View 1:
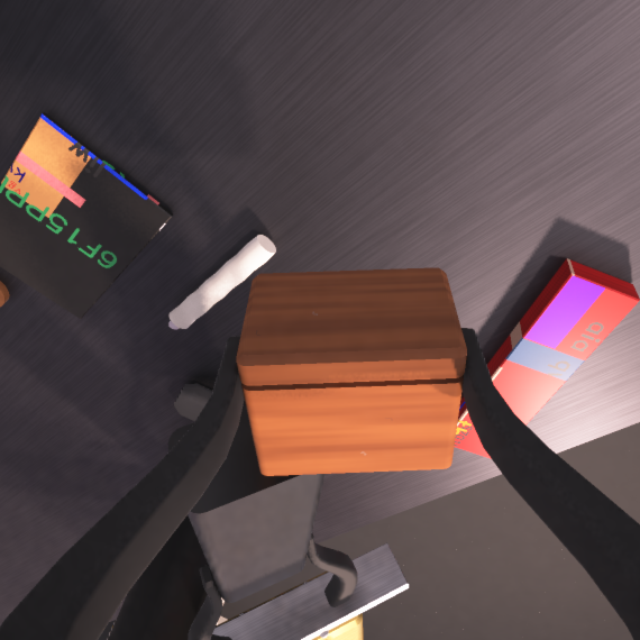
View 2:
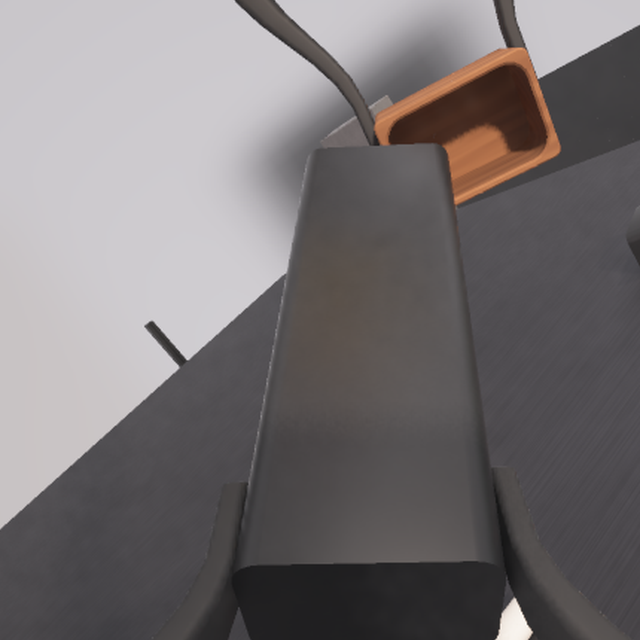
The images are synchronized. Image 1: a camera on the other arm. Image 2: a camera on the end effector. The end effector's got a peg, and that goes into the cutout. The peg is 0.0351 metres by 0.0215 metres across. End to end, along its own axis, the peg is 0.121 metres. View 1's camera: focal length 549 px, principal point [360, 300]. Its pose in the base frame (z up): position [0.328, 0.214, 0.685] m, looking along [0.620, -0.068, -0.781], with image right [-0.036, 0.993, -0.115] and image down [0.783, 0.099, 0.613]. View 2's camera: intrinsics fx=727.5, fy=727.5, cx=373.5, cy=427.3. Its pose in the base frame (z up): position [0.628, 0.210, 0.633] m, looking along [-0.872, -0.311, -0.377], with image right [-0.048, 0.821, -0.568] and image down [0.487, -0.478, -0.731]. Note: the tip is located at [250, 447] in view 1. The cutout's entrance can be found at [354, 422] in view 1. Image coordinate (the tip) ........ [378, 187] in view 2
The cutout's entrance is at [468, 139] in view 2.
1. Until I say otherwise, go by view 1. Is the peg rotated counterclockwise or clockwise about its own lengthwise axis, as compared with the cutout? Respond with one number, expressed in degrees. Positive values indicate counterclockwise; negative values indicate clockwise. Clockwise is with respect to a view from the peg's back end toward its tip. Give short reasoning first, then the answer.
Across its tip, its midline runs from [175, 474] to [318, 422]
Matched to the cutout, that would run from [174, 444] to [323, 449]
So it's rolled about 23° clockwise
Answer: -23

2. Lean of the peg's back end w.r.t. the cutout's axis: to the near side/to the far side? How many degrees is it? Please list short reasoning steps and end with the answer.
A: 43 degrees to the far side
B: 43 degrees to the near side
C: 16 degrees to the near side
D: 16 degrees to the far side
Tip at [250, 447]
50 mm back along its center line: [254, 509]
If it were straight, that would be at [274, 553]
The difference has a component of 43.2 px to the far side
At about 3.07 px/mm, that's 43.2 / 3.07 = 14.1 mm
Its back end leans asin(14.1 / 50) = 16° that way, so its tip points to the near side
Answer: D

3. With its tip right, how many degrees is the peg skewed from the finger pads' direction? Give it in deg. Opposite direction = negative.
3

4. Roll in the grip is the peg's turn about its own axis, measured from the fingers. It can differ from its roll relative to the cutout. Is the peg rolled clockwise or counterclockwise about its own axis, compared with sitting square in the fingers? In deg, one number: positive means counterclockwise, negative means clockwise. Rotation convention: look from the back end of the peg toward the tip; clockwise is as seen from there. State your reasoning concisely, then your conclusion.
Across its tip, its midline runs from [175, 474] to [318, 422]
Square in the fingers, that would run from [175, 475] to [318, 421]
So it's rolled about 1° counterclockwise
Answer: 1

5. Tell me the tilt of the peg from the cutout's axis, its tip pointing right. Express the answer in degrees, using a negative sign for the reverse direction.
6

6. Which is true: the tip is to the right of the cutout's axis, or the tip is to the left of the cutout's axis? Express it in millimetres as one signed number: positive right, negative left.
-24.9

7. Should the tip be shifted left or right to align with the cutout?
right
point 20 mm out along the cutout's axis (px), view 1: [356, 473]
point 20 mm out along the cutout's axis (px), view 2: [477, 148]
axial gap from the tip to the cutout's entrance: 7.0 mm
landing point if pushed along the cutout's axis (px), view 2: [378, 183]
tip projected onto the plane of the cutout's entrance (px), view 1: [245, 428]

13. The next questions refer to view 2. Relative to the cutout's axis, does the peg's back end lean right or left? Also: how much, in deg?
0 degrees
